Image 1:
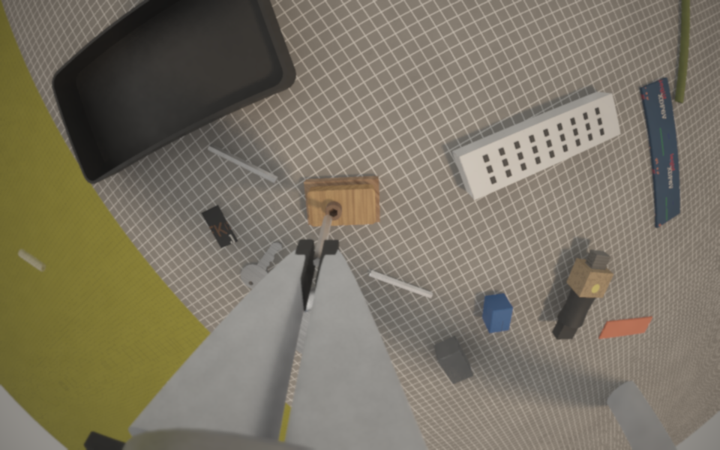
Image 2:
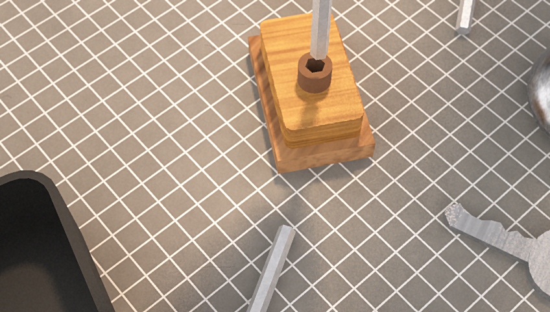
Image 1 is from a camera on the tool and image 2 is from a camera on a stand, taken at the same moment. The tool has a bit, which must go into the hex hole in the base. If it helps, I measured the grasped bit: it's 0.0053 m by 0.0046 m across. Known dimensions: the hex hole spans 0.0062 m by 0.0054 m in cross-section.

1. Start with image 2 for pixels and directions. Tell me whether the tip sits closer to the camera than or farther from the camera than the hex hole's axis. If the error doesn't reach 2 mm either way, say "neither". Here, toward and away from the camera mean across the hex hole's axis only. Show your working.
Image 2: tip at (318, 53), hex hole at (315, 65)
Image 1: tip at (327, 218), hex hole at (333, 212)
Let g be the gap along the axis, d the offset away from image 2's camera, and s the offset to the right in image 2
s ≈ 0.9 mm
In image 2 it looks 3.3 mm out along the axis: 0.61 g + 0.79 d = 3.3
In image 1 it looks -2.5 mm across the axis (right is positive): 1.0 d - 0.02 s = -2.5
Solving: g = 8.6 mm, d = -2.5 mm
Answer: closer
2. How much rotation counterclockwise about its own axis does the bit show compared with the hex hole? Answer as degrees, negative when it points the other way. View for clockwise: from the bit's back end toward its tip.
-3
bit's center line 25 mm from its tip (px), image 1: (324, 235)
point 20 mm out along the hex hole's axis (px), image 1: (330, 225)
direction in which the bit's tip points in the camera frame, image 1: [0.00, -0.39, 0.92]
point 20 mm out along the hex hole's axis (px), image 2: (317, 21)
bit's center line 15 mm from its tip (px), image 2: (321, 19)
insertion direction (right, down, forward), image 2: [0.01, 0.51, 0.86]
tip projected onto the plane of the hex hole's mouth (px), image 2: (317, 71)
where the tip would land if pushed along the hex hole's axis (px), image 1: (329, 213)
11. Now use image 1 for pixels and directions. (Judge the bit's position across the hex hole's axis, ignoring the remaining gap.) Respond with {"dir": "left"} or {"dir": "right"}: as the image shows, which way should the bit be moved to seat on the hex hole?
{"dir": "right"}
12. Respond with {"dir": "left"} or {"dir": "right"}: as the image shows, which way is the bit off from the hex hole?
{"dir": "left"}
